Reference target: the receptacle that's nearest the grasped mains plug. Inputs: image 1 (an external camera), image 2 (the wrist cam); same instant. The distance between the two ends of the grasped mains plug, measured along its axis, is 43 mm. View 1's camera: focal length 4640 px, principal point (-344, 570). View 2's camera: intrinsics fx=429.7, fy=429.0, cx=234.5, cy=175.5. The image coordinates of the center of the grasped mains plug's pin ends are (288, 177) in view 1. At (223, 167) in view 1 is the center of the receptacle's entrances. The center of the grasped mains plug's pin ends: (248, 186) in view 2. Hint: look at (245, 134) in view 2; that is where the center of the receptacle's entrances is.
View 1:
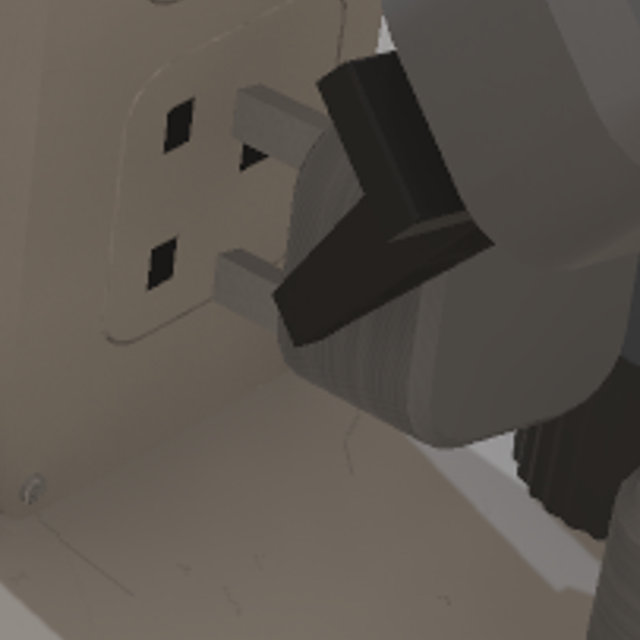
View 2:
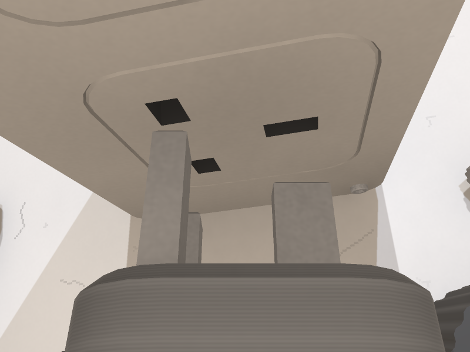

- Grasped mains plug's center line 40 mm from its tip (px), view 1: (519, 291)
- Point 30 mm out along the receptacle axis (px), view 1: (395, 283)
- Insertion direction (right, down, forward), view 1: [-0.64, -0.53, 0.56]
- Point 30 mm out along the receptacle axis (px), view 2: (265, 326)
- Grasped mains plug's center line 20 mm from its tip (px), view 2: (250, 330)
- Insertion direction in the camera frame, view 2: [-0.09, -0.93, 0.35]
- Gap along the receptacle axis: 10.8 mm
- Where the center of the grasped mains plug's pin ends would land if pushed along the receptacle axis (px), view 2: (241, 121)
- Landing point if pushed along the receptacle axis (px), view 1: (228, 136)
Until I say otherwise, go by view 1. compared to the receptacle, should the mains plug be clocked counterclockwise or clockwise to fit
counterclockwise
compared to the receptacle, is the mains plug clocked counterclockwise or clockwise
clockwise
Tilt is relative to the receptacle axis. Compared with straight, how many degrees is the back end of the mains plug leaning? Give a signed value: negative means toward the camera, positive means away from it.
-9.8°
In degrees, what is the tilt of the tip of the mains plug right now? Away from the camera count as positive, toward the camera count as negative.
+9.8°
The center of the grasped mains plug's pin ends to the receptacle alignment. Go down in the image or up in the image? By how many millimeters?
Down, 3.5 mm
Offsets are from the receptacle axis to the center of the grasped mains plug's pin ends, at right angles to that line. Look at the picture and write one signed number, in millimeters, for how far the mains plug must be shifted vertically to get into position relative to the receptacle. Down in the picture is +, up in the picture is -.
+3.5 mm
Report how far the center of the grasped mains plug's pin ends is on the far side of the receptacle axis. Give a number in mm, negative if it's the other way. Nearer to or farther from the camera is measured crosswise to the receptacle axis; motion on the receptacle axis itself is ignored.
-3.3
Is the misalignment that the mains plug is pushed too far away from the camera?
No
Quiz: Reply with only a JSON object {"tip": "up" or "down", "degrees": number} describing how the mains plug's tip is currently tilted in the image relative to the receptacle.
{"tip": "down", "degrees": 5.7}
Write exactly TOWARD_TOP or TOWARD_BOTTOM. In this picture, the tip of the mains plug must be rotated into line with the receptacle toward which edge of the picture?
TOWARD_TOP
